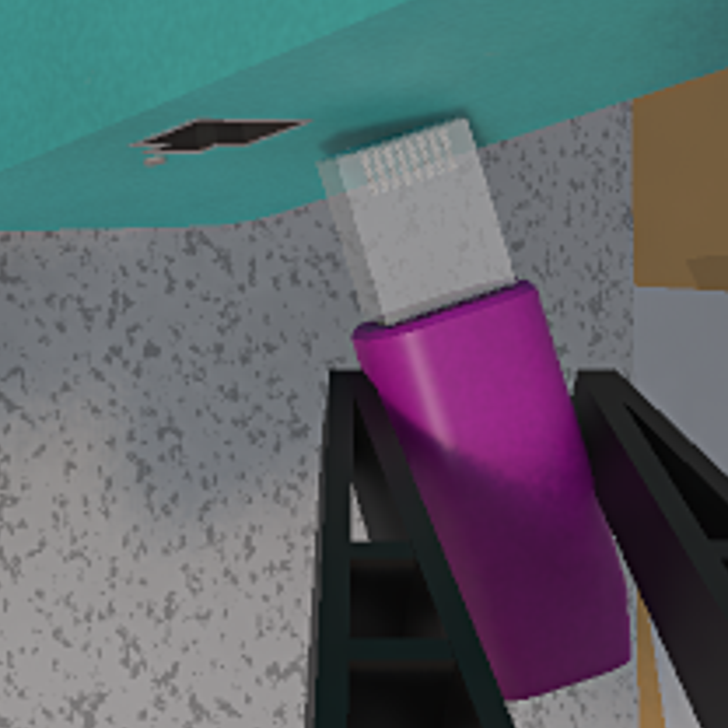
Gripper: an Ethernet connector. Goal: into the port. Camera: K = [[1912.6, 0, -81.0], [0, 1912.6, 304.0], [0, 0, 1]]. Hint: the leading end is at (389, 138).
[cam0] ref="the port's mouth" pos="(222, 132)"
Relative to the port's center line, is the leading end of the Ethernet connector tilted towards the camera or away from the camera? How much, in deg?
13 deg towards
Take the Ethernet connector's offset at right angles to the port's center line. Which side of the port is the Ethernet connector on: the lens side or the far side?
the far side
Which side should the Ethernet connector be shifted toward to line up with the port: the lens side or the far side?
the lens side
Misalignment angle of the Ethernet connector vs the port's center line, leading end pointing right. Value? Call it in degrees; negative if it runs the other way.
-7
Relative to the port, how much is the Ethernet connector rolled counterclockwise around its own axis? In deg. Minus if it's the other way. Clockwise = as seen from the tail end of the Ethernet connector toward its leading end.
34
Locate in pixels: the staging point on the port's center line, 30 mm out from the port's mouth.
(283, 491)
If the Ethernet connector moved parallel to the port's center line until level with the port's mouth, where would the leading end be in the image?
(385, 119)
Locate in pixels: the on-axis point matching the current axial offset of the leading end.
(225, 151)
